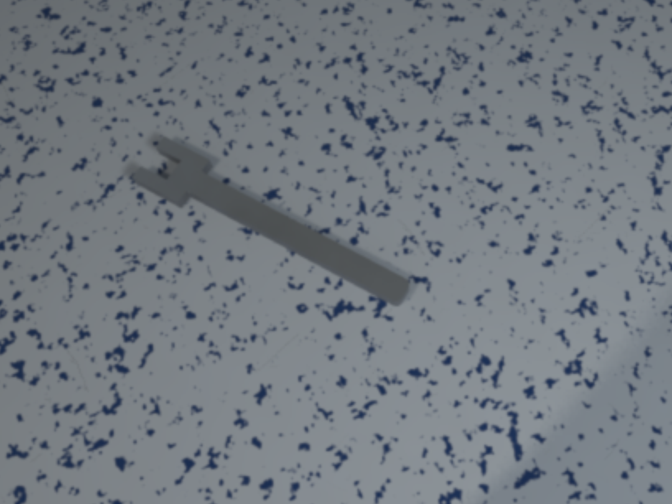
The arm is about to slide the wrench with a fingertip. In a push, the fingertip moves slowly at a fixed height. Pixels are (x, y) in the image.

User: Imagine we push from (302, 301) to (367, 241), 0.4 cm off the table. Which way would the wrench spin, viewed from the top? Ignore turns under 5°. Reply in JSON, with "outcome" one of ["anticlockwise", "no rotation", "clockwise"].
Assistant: {"outcome": "anticlockwise"}
